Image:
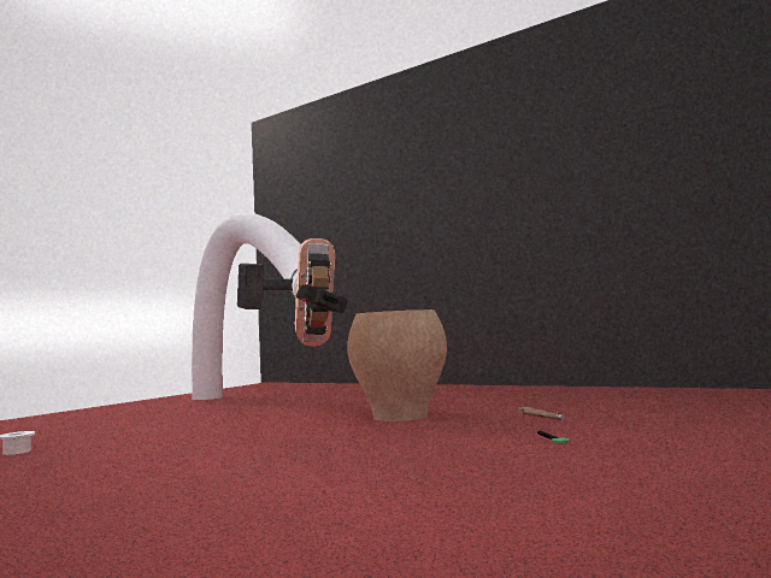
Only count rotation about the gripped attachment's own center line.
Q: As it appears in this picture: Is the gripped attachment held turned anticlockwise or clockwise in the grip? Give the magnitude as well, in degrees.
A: 19.0° clockwise
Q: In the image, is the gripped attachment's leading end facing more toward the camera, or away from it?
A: Toward
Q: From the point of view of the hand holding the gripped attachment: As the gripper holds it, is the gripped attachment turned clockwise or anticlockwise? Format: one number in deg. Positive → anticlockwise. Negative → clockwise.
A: 19.0
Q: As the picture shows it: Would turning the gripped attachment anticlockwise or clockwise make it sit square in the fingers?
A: Anticlockwise
